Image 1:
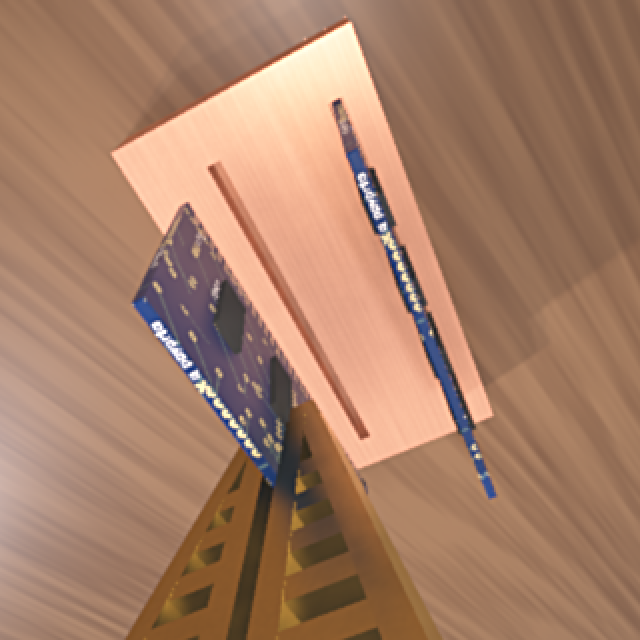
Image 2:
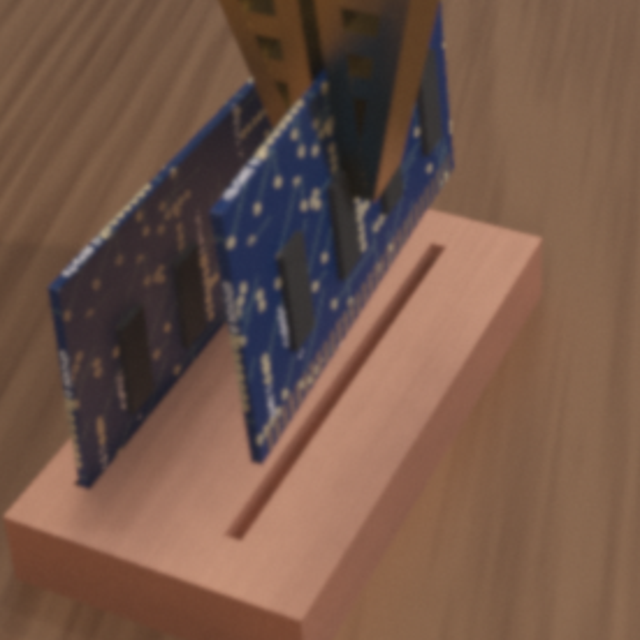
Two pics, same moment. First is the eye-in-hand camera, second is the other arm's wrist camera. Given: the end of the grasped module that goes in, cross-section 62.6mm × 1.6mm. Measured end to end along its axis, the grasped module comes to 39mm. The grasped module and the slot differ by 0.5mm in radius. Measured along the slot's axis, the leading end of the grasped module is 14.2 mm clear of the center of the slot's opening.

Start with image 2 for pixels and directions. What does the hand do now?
Tilt the grasped module's tail end 3° to the right, pivoting on its leading end. Shift the grasped module 2.9 mm to the left and 1.2 mm further from the camera. Then guide it straight in.
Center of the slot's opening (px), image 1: (301, 323)
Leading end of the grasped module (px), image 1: (287, 367)
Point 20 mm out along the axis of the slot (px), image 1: (302, 375)
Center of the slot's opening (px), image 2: (345, 376)
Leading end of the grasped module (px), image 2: (362, 301)
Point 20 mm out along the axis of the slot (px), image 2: (339, 264)
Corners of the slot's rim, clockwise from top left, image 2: (430, 243), (446, 247), (242, 540), (224, 534)
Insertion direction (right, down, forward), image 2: [0.01, 0.87, 0.49]
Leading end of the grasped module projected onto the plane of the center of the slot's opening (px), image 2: (366, 381)
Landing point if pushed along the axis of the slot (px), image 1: (288, 330)
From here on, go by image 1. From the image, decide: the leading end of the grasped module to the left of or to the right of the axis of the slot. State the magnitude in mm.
Left, 2.6 mm
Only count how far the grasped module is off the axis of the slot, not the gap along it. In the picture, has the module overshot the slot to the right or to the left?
It has overshot to the left.
